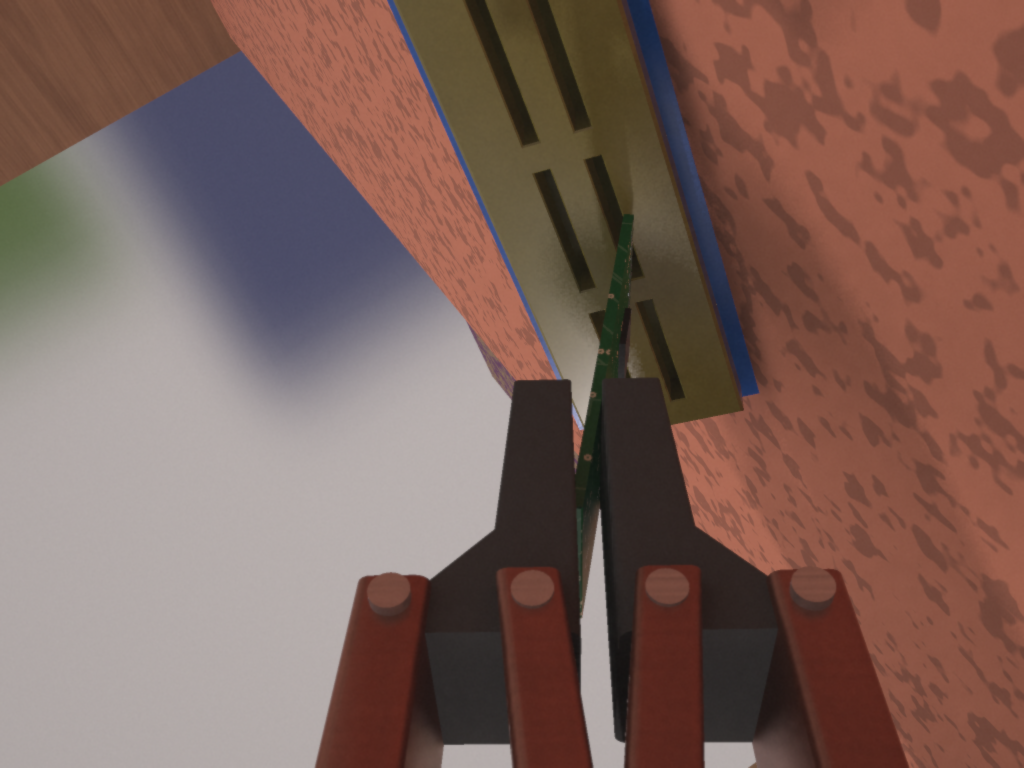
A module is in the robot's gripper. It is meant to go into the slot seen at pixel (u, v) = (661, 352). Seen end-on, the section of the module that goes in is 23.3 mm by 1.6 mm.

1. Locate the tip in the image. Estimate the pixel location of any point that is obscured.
(626, 272)
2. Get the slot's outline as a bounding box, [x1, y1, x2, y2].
[636, 299, 685, 401]
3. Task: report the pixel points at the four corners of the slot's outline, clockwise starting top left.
(636, 303), (651, 299), (685, 398), (671, 401)
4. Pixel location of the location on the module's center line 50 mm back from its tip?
(585, 508)
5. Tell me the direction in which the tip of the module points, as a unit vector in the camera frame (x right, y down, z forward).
[0.18, -0.69, 0.70]
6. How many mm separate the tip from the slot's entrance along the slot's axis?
2 mm
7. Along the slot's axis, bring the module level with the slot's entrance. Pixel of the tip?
(626, 266)
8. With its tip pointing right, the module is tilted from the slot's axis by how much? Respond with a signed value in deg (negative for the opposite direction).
7
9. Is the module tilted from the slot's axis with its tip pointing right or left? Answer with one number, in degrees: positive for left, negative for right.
-7
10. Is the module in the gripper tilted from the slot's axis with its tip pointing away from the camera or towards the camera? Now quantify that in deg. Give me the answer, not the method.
0°
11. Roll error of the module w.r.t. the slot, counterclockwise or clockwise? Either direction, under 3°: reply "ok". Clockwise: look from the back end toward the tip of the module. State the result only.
Clockwise
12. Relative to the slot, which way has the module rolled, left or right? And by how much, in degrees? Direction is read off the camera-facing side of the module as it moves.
Right, 17°
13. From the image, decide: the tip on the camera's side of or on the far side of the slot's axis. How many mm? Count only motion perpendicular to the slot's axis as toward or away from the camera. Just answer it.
Camera's side, 20 mm
